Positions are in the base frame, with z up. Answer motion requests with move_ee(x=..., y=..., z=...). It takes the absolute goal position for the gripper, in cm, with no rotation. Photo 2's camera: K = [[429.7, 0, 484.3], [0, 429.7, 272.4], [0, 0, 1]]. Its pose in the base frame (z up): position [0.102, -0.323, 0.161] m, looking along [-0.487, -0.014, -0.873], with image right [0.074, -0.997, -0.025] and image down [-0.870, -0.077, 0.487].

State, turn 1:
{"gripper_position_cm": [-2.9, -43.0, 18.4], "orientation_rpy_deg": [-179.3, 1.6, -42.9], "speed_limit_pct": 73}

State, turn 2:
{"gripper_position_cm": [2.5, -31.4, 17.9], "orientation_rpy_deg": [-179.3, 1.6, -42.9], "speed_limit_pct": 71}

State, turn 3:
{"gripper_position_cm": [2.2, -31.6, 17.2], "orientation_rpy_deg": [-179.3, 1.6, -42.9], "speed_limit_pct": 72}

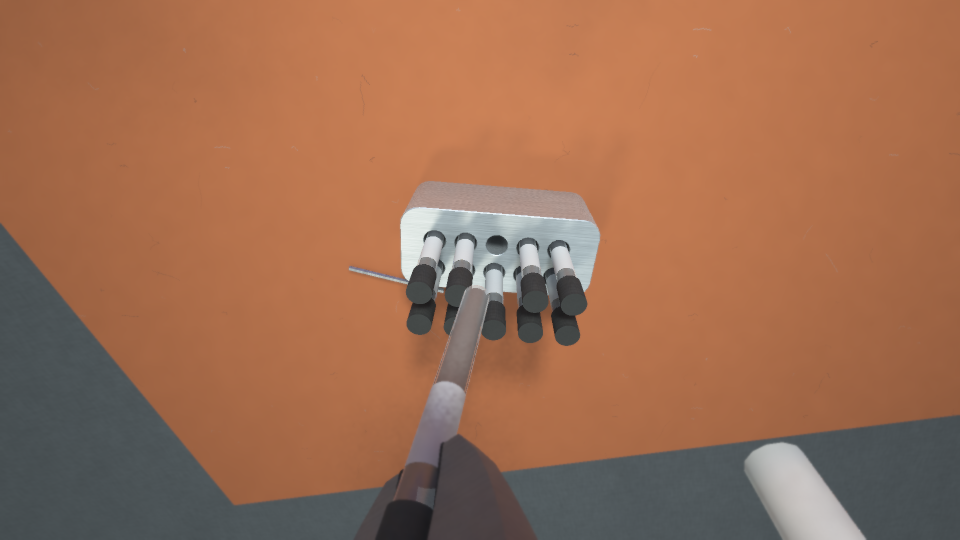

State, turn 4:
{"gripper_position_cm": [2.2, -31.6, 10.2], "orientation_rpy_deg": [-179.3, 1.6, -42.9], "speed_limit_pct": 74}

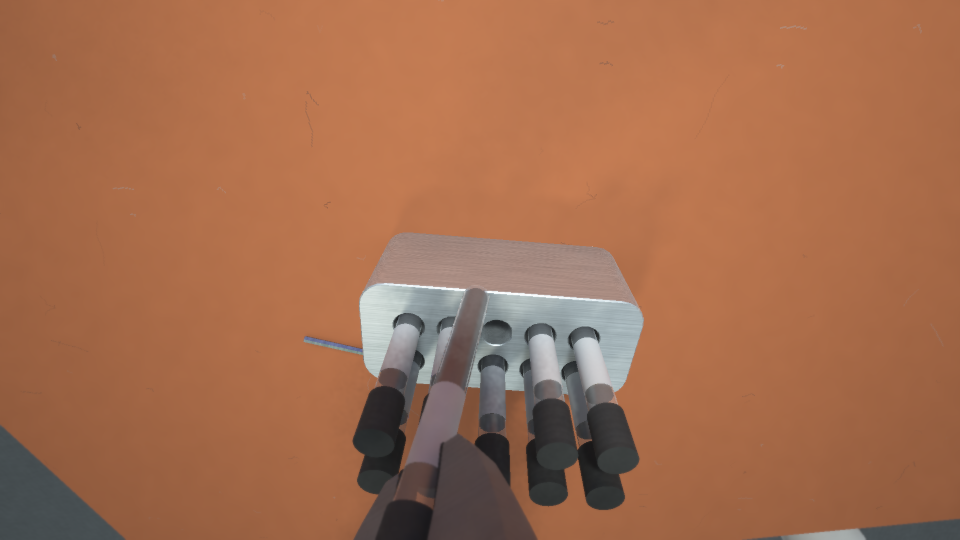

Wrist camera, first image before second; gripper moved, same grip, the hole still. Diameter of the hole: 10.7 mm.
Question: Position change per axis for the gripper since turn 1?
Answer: [5.1, 11.4, -8.2]
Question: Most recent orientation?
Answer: [-179.3, 1.6, -42.9]
